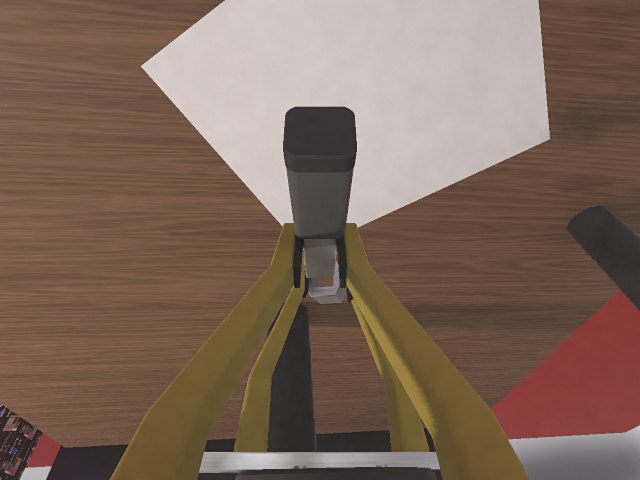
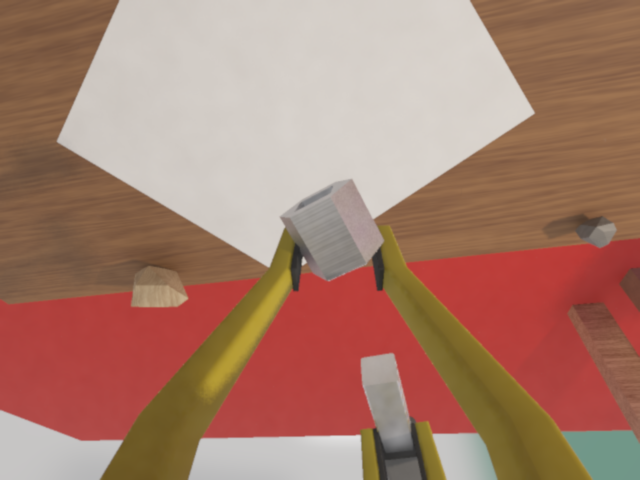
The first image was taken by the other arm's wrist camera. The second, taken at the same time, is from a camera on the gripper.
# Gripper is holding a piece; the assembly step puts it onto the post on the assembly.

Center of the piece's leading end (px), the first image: [322, 275]
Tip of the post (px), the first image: [320, 264]
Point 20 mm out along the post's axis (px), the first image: [320, 281]
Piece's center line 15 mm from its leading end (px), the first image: [327, 281]
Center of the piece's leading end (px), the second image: [347, 258]
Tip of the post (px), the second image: [378, 368]
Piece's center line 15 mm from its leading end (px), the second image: [327, 220]
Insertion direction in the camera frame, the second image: [0.27, 0.86, 0.43]
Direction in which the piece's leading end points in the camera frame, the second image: [0.48, 0.84, 0.26]
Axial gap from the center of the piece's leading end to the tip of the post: 41.2 mm
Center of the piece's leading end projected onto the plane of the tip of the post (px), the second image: [372, 345]
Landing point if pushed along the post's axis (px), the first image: [322, 242]
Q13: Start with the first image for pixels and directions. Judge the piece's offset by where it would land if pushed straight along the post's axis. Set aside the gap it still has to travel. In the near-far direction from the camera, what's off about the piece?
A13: It's too far from the camera.
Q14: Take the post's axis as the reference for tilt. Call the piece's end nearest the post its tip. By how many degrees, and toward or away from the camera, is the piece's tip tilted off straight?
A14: 7.7 degrees, toward the camera.
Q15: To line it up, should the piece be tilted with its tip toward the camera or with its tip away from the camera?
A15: Tilt it 7.7° with its tip away from the camera.
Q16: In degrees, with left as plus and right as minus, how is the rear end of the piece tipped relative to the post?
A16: -13.7°
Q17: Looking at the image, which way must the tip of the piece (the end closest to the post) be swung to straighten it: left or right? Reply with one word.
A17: right
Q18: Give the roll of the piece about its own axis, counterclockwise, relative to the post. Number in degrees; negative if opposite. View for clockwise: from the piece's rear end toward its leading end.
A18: 0.0
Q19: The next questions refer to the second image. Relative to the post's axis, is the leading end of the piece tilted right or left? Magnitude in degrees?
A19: 12.8° right
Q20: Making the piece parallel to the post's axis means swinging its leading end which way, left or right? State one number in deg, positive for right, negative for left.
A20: -12.8
